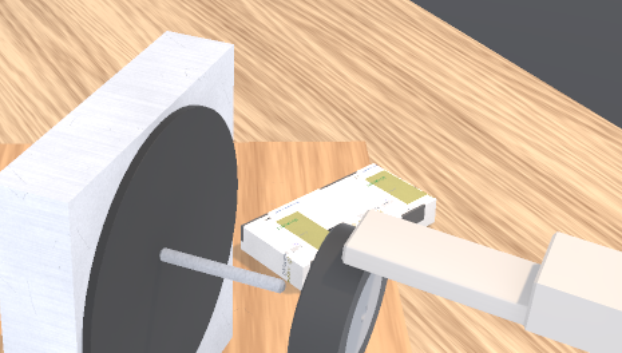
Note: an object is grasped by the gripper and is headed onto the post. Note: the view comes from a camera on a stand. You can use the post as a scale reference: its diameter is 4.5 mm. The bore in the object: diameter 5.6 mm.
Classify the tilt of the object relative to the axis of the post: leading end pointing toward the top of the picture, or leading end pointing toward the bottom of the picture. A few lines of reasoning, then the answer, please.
Leading end at (317, 297)
10 mm back along its center line: (346, 307)
If it were straight, that would be at (346, 305)
The difference has a component of 2.3 px toward the bottom of the picture
At about 3.19 px/mm, that's 2.3 / 3.19 = 0.7 mm
Its back end leans asin(0.7 / 10) = 4° that way, so its leading end points toward the top of the picture
Answer: up

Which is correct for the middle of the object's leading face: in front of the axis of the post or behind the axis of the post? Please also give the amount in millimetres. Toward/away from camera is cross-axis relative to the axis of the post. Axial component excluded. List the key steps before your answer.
Leading end at (317, 297), post at (284, 287)
Gap along the axis ≈ 12.8 mm
Pushed straight on, it lands at (280, 287)
Its miss has a component of 3.4 px toward the viewer
Scale that way ≈ 0.91 px/mm
Offset = 3.4 / 0.91 = 3.7 mm
Answer: in front, 3.7 mm

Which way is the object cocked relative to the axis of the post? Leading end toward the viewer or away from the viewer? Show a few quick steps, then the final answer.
Leading end at (317, 297)
10 mm back along its center line: (346, 307)
If it were straight, that would be at (346, 305)
The difference has a component of 0.4 px away from the viewer
At about 0.78 px/mm, that's 0.4 / 0.78 = 0.5 mm
Its back end leans asin(0.5 / 10) = 3° that way, so its leading end points toward the viewer
Answer: toward

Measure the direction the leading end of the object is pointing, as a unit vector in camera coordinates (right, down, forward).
[-0.91, -0.26, 0.32]

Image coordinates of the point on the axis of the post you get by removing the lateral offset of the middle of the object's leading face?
(320, 297)
